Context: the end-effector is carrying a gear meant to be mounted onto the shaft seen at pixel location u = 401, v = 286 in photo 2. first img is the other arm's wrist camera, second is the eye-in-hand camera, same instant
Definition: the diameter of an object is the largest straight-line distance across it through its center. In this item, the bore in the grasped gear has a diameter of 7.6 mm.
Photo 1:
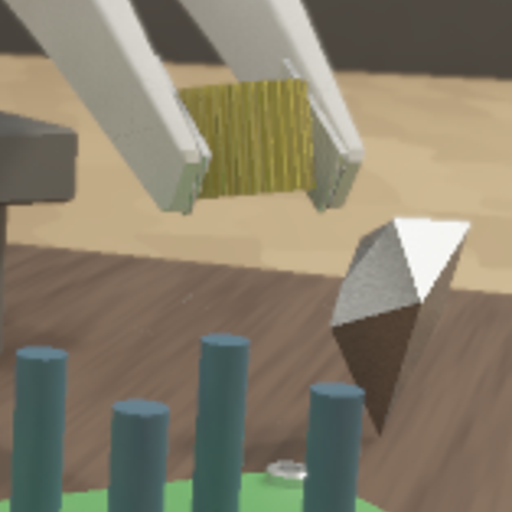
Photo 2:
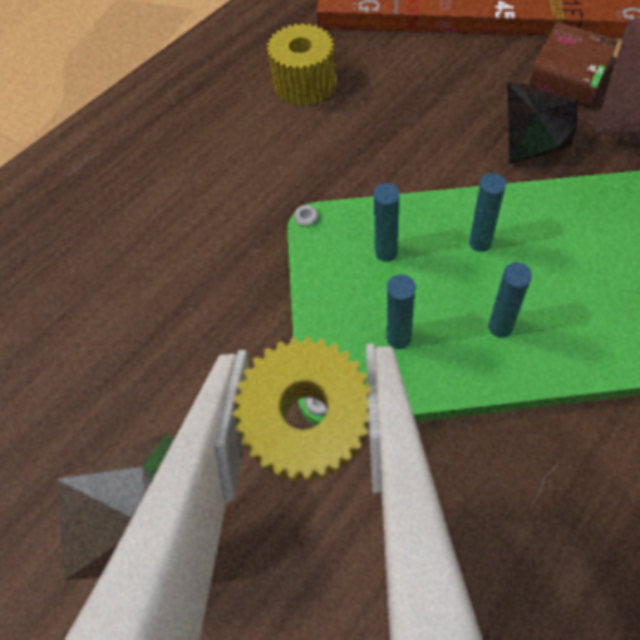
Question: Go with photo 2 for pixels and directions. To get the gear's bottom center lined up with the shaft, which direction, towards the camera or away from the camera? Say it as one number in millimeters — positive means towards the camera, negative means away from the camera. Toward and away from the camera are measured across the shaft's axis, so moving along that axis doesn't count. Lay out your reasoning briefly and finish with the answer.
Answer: Photo 2: bottom at (307, 419), shaft at (401, 286)
Photo 1: bottom at (244, 195), shaft at (225, 339)
Let g be the gap along the axis, d the offset away from photo 2's camera, and s the offset to the right in photo 2
s ≈ -20.2 mm
In photo 2 it looks -24.0 mm out along the axis: 0.51 g + 0.85 d + 0.12 s = -24.0
In photo 1 it looks 21.6 mm out along the axis: 0.97 g - 0.2 d - 0.11 s = 21.6
Solving: g = 13.1 mm, d = -33.3 mm
Answer: -33.3
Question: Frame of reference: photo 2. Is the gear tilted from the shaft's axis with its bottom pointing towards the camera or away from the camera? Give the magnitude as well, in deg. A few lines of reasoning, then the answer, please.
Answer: If it were straight, the gear would be seen about 20° from end-on
It's seen about 8° from end-on
Its tail end leans 20 - 8 = 12° towards the camera, so its bottom points away from the camera
Answer: 12° away
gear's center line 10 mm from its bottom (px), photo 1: (239, 128)
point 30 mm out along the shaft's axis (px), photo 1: (239, 109)
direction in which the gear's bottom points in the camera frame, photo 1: [0.09, 0.99, 0.06]
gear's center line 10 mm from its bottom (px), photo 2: (305, 410)
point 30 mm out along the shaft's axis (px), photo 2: (404, 203)
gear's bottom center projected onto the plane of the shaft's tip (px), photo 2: (314, 442)
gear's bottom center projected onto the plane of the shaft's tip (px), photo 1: (239, 282)
